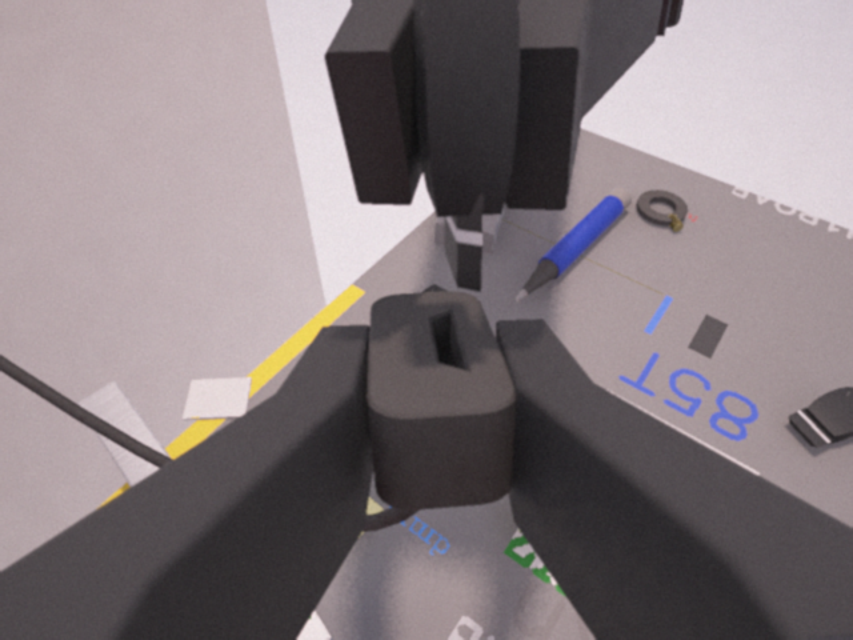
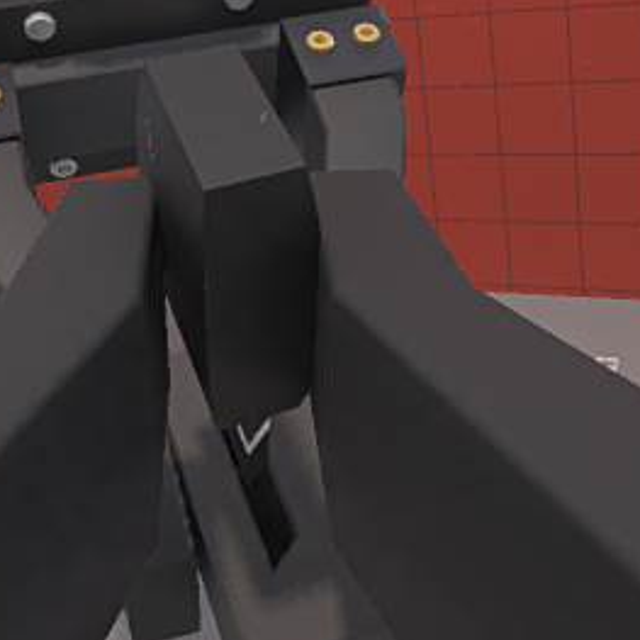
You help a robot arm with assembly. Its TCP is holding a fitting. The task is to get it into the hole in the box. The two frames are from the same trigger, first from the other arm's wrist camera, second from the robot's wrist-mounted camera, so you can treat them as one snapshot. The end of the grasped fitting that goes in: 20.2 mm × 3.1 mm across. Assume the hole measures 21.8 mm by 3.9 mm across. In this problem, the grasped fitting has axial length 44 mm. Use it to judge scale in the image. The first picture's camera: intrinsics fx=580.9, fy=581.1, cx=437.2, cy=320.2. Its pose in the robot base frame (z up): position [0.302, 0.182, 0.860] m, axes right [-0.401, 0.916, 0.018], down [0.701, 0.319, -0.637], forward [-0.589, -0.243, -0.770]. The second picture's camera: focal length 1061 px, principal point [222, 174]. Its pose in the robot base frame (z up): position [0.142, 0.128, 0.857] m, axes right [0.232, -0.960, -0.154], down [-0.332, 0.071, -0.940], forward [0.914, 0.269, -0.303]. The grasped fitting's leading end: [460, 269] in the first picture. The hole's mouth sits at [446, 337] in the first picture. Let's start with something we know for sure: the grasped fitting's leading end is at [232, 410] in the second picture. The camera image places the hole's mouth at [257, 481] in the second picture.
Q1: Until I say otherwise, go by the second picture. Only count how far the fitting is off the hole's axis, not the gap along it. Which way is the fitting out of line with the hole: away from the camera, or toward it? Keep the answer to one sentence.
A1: It is out of line away from the camera.
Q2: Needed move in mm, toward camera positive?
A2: 1 mm
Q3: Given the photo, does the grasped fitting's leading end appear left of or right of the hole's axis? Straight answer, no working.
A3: left
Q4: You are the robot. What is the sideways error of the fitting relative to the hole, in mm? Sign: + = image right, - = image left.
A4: -3 mm
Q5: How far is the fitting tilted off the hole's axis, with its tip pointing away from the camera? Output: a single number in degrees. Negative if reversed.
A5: 0
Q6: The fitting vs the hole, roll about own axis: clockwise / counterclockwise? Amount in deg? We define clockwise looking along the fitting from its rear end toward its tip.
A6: counterclockwise, 1°
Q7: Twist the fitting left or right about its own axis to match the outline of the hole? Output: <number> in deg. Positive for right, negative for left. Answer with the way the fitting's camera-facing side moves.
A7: -1
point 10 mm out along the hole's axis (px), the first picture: [445, 281]
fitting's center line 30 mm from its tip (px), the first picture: [459, 54]
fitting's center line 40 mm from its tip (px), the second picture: [221, 142]
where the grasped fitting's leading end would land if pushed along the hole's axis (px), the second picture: [234, 470]
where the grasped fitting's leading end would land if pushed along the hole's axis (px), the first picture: [460, 342]
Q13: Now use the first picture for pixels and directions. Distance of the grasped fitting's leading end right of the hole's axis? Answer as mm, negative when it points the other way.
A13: +2
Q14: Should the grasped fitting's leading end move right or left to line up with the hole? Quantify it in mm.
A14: left, 2 mm
